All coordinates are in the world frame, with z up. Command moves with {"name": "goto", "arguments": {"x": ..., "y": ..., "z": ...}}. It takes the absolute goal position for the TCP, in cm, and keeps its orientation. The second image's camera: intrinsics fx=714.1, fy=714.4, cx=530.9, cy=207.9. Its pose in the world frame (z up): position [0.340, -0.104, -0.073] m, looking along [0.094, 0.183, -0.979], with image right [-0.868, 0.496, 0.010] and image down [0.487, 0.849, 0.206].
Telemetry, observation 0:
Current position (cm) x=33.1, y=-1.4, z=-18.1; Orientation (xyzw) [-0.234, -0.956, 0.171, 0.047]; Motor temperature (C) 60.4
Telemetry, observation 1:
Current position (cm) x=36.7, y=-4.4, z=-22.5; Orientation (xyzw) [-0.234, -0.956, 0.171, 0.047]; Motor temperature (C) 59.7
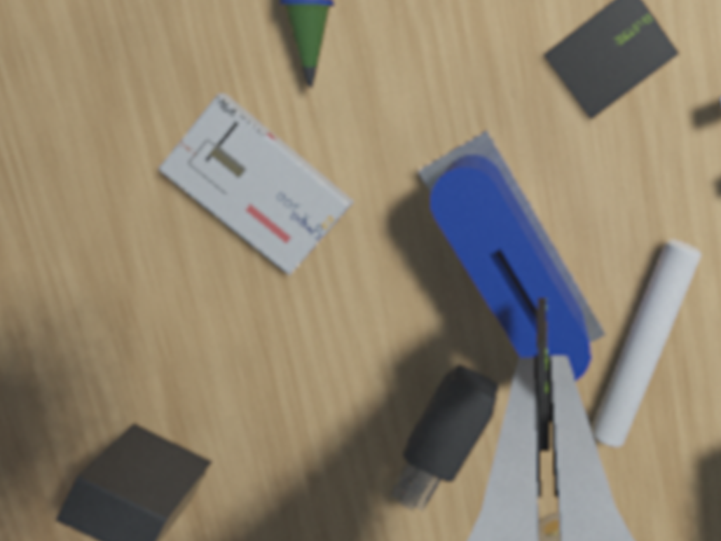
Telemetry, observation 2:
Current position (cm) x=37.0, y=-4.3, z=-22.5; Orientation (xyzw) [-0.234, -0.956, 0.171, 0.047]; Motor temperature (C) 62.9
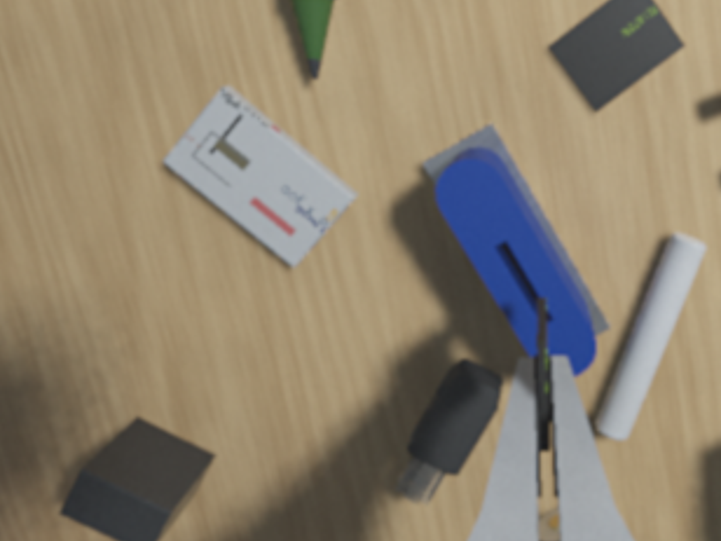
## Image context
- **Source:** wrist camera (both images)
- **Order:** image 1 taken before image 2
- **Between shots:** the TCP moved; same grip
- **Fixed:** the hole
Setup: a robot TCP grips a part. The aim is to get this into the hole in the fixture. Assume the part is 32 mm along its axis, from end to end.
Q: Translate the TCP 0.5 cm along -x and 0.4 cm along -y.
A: {"name": "goto", "arguments": {"x": 36.5, "y": -4.7, "z": -22.5}}
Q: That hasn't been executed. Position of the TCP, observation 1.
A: x=36.7, y=-4.4, z=-22.5
